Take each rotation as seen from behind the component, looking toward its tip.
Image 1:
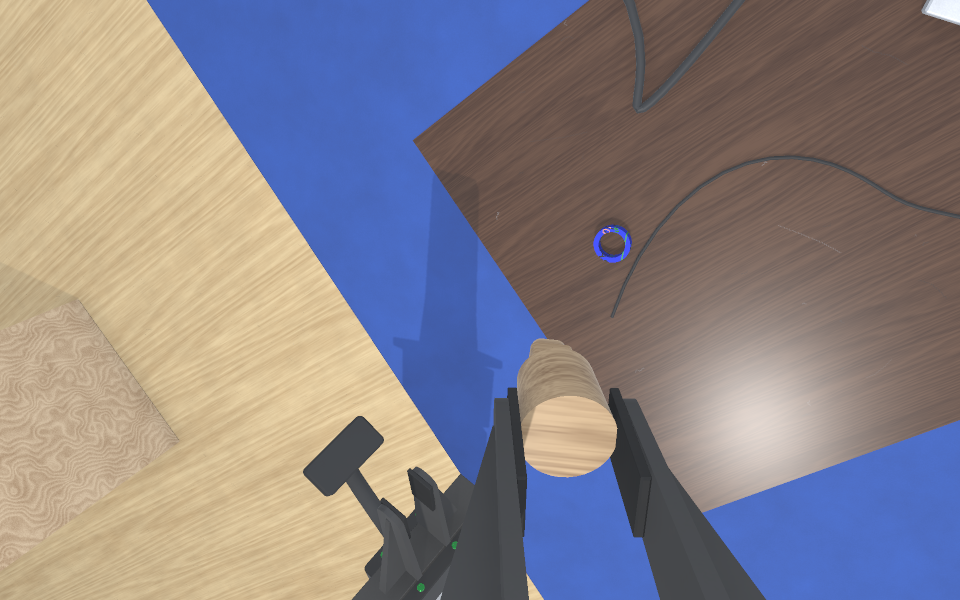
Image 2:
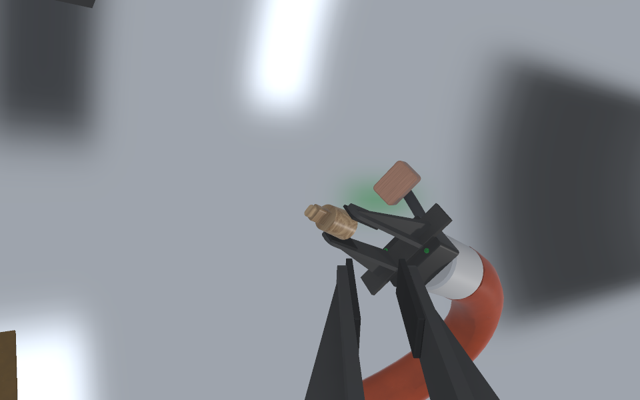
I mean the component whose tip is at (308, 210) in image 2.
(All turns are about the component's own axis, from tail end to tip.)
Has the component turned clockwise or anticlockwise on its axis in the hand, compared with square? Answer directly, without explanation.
Clockwise

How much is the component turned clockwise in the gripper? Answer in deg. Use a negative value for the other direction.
6

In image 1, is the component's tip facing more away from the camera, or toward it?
Away
